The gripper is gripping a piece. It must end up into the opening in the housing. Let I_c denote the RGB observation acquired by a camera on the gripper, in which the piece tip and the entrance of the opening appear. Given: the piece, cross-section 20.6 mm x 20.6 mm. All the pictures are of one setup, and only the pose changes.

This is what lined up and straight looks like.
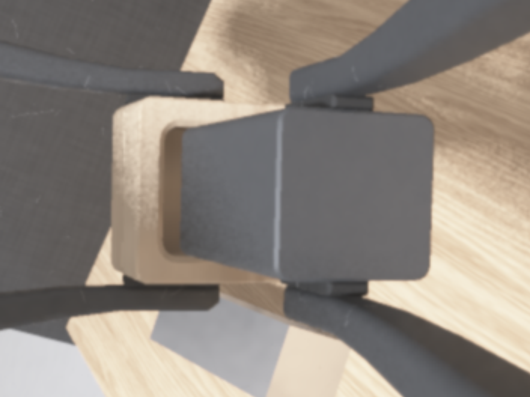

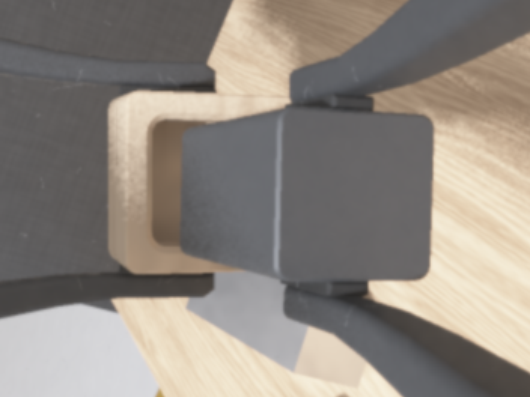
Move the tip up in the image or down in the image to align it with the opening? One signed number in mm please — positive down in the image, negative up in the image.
-1.2

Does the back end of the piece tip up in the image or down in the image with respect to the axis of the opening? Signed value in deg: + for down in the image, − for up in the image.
-2

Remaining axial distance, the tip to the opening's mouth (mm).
Unclear from nearly end-on: about 6 to 25 mm. A side view would settle it.

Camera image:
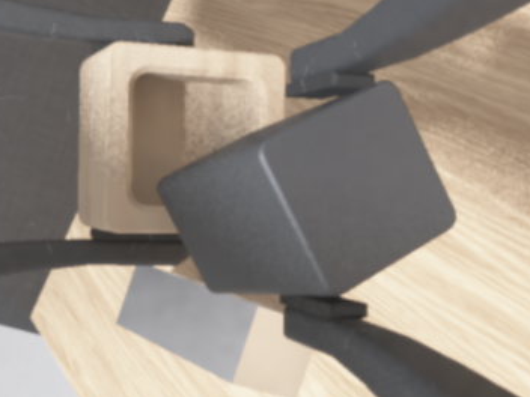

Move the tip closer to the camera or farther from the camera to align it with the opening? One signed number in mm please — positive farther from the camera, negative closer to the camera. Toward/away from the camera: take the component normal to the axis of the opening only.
-3.7

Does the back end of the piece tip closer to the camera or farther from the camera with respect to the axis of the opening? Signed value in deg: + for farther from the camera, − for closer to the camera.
1
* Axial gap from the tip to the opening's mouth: 7.4 mm
